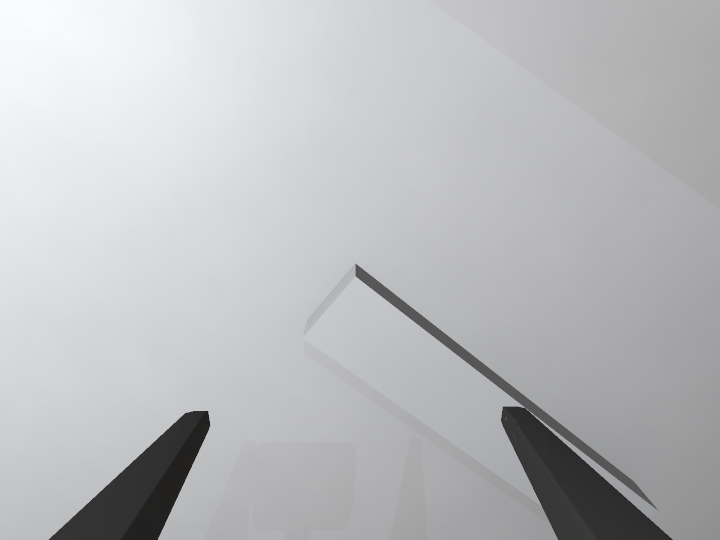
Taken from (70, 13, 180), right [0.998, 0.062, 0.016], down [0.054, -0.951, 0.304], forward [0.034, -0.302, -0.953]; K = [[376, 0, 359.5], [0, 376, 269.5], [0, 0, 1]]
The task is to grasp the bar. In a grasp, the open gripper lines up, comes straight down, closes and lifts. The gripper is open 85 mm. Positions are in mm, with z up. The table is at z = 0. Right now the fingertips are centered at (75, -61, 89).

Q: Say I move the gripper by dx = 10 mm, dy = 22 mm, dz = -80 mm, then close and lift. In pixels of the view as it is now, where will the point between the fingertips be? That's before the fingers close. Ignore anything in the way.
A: (378, 265)

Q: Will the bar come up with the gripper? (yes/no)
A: no
